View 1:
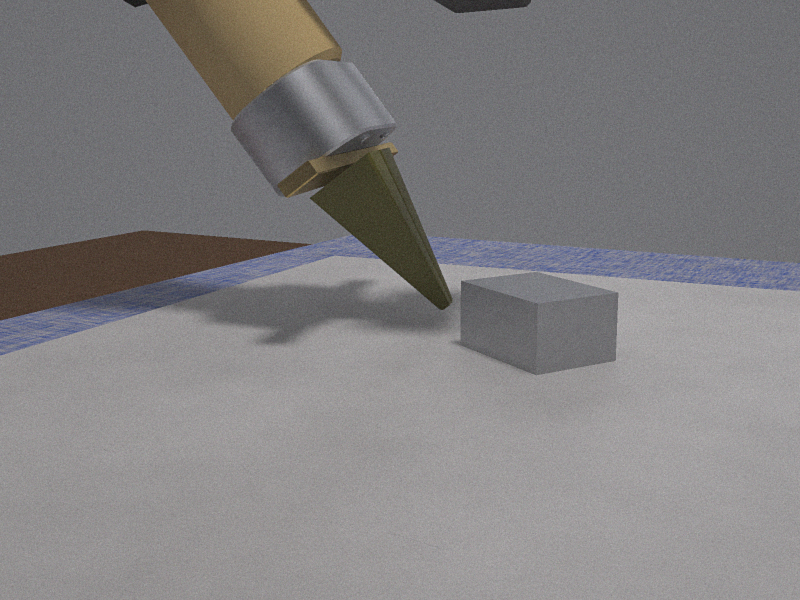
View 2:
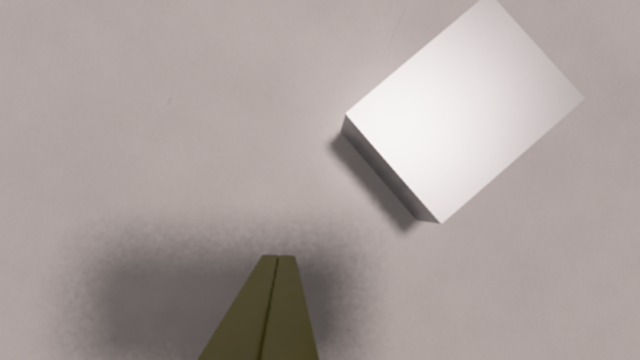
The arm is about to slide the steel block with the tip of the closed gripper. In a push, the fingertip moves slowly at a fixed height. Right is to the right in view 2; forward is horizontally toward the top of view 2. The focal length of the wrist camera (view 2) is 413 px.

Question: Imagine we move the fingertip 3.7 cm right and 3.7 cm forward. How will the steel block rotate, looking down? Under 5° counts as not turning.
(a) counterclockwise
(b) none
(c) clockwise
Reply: c

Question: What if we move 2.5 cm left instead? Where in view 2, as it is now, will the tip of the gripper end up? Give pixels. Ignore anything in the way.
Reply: (188, 259)

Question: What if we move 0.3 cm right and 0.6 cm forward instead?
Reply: (289, 238)
